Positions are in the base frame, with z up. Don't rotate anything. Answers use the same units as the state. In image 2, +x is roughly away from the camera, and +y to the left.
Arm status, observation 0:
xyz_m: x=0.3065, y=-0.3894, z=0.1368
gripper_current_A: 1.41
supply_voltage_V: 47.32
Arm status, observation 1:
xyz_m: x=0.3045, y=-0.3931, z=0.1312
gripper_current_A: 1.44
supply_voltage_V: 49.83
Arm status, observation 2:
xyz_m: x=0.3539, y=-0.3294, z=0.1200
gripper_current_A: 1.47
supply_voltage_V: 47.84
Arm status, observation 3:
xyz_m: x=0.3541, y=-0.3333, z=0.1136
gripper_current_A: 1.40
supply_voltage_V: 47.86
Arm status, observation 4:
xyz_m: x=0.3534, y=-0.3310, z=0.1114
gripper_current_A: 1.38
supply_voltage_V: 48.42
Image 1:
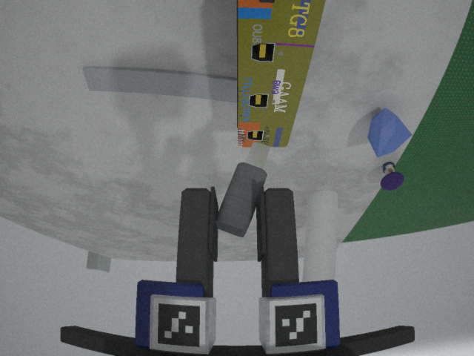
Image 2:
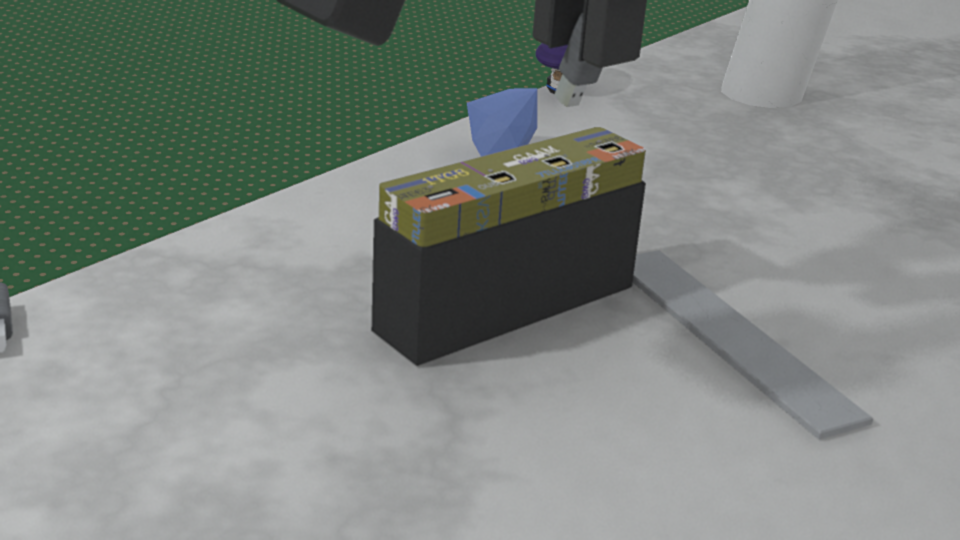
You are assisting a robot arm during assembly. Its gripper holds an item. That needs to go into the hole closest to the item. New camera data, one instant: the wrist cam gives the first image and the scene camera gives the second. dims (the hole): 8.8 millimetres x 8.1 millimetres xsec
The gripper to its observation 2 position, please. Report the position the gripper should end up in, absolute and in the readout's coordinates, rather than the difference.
x=0.3539, y=-0.3294, z=0.1200
